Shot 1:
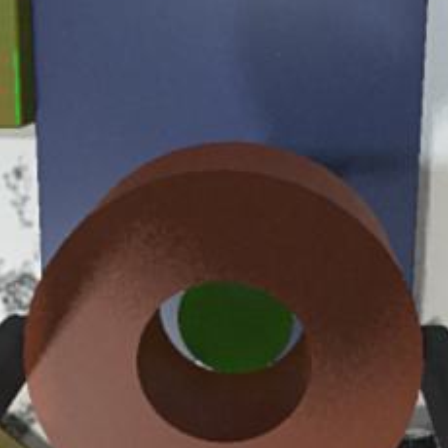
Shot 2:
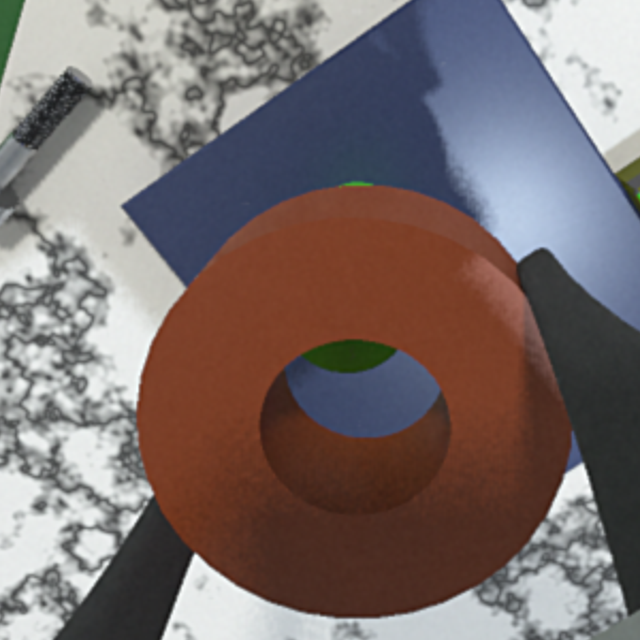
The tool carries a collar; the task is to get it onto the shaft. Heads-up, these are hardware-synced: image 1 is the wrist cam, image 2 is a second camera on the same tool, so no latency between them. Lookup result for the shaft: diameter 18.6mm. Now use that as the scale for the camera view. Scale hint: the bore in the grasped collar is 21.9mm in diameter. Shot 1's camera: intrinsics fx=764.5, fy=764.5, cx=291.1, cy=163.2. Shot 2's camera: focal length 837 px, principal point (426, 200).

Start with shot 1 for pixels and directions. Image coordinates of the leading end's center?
(233, 305)
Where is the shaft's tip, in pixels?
(235, 319)
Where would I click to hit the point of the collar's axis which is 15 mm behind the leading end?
(226, 351)
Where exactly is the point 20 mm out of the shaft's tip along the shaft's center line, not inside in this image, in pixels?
(222, 377)
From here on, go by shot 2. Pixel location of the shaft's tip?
(347, 313)
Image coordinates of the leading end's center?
(365, 364)
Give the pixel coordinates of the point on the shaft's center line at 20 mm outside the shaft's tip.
(339, 371)
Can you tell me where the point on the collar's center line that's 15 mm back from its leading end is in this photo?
(357, 415)
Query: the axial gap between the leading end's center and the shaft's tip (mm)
7.5 mm
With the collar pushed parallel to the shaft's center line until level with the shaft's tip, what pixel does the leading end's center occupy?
(366, 342)
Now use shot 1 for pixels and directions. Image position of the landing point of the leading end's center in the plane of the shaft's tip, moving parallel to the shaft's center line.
(238, 288)
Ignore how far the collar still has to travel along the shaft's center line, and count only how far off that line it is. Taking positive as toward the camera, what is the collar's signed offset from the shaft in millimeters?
+5.2 mm
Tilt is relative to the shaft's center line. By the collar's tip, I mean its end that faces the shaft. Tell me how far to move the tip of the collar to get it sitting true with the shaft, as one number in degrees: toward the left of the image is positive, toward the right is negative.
-2°
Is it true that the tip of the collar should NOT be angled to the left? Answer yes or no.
yes
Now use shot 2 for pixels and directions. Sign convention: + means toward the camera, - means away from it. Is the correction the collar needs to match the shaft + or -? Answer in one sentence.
The correction is +.
